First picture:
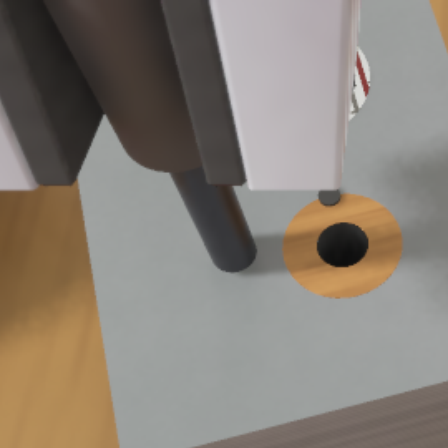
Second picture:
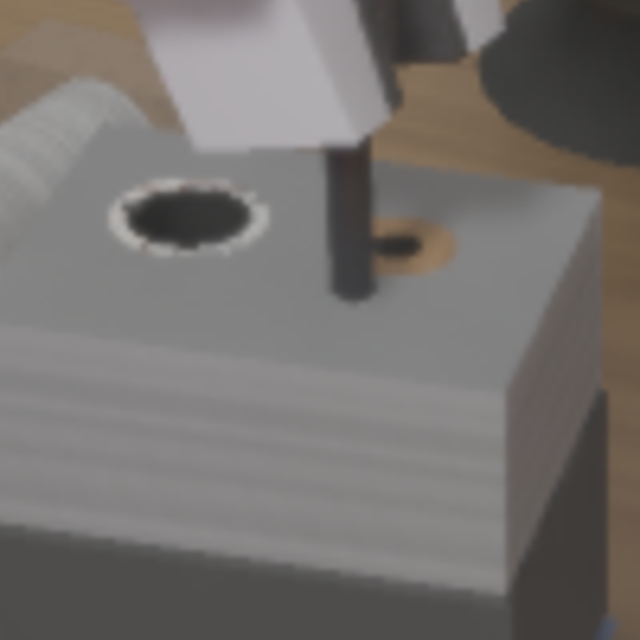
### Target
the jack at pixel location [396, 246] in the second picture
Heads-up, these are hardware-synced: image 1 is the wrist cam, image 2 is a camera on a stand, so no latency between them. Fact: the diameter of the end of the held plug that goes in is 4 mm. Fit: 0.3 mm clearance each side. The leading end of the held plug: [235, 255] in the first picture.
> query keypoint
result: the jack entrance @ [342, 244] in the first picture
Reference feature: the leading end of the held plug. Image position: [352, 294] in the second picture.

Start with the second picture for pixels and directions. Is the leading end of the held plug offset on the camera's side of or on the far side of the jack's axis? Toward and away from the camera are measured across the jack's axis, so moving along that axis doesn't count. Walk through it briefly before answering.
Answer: The second picture: tip at [352, 294], jack at [396, 246]
The first picture: tip at [235, 255], jack at [342, 244]
Let g be the gap along the axis, d the offset away from the second picture's camera, and s the offset to the right in the second picture
s ≈ -3.9 mm
In the second picture it looks -4.1 mm out along the axis: 0.87 g + 0.49 d = -4.1
In the first picture it looks -9.4 mm across the axis (right is positive): 0.95 d + 0.32 s = -9.4
Solving: g = 0.1 mm, d = -8.6 mm
Answer: camera's side
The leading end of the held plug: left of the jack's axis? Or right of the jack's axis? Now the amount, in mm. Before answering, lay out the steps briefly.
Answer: Tip at [352, 294], jack at [396, 246]
Gap along the axis ≈ 0.2 mm
Pushed straight in, it lands at [352, 296]
Its miss has a component of 45.5 px left
Scale that way ≈ 11.6 px/mm
Offset = 45.5 / 11.6 = 3.9 mm
Answer: 3.9 mm left
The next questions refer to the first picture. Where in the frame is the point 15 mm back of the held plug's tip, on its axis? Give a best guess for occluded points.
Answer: [189, 150]
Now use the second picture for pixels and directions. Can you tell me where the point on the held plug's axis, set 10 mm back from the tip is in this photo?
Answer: [349, 191]
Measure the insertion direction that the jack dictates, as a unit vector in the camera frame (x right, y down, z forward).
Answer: [-0.07, 0.77, 0.63]
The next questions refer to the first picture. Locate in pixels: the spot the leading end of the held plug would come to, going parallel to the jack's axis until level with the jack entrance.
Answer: [235, 256]
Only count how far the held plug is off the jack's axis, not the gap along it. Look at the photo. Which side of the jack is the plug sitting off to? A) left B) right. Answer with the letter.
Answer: A
